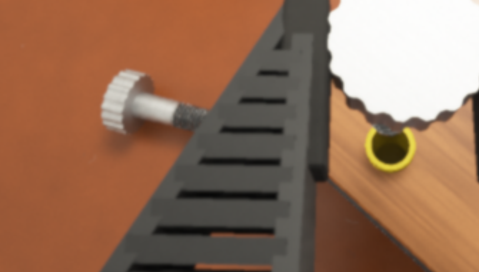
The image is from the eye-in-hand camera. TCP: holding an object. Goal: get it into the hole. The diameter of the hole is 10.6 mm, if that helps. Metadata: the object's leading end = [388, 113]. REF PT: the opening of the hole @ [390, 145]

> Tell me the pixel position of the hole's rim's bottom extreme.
[390, 165]
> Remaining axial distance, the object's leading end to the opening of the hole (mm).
Unclear when looking along the axis: about 19 to 36 mm. A look from the side would help.
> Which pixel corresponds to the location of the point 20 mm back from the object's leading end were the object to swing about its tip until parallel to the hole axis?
[387, 91]
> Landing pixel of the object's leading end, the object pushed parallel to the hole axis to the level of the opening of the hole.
[390, 138]
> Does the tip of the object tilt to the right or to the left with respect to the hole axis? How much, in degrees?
left, 4°
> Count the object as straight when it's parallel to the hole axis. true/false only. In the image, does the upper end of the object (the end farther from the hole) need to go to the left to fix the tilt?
true
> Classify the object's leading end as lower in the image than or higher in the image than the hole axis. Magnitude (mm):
higher, 1.6 mm
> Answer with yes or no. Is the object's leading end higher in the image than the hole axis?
yes
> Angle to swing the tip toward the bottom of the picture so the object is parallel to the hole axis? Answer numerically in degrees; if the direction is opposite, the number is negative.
0
